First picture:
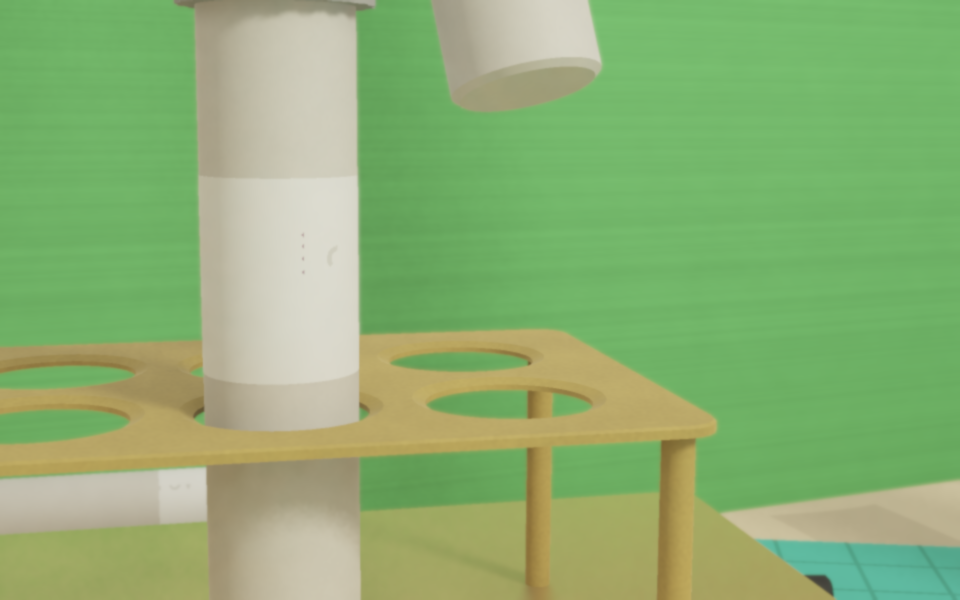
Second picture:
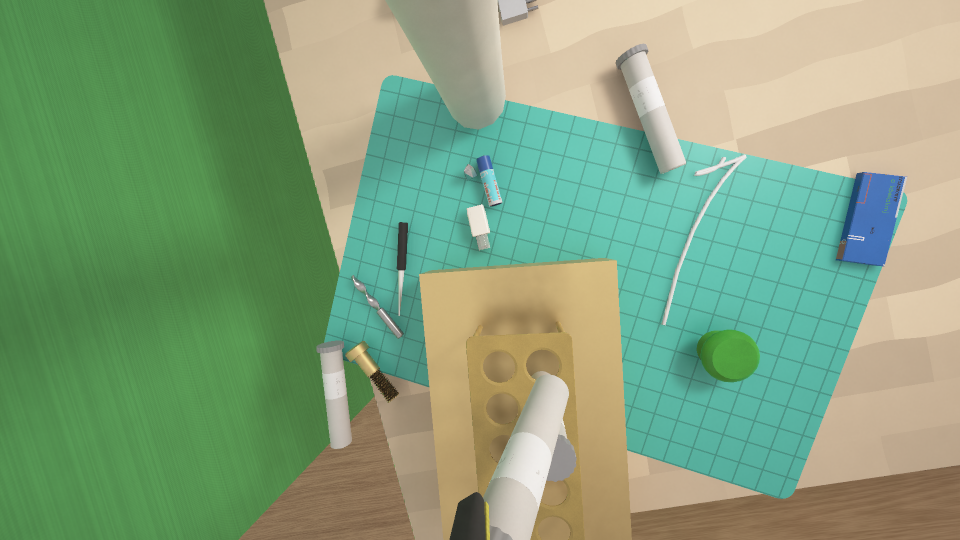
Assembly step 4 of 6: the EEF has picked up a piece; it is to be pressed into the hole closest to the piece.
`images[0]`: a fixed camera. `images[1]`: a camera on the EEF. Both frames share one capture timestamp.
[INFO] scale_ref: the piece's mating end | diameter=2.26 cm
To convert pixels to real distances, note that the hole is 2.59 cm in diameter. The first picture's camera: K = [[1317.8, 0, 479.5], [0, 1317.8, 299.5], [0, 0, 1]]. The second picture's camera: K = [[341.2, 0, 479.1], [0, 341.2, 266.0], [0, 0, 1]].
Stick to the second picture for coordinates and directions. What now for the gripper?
Swing the piece's back end 17.4 degrees right and 6.6 degrees closer to the camera, pivoting on its leading end. Shift the piece 3 mm left and 1 mm farther from the camera. Then slide it straight in.
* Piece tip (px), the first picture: [527, 90]
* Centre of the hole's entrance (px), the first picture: [509, 396]
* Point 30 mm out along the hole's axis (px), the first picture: [510, 201]
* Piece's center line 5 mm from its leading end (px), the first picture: [520, 57]
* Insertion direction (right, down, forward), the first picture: [-0.01, 0.99, 0.14]
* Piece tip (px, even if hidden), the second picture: [551, 389]
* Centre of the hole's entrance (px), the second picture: [542, 366]
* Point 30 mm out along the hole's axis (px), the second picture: [545, 381]
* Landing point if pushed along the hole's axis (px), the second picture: [546, 364]
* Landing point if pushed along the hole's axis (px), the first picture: [524, 400]
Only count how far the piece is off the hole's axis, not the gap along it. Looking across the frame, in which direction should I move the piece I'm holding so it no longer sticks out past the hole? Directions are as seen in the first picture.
To the left.
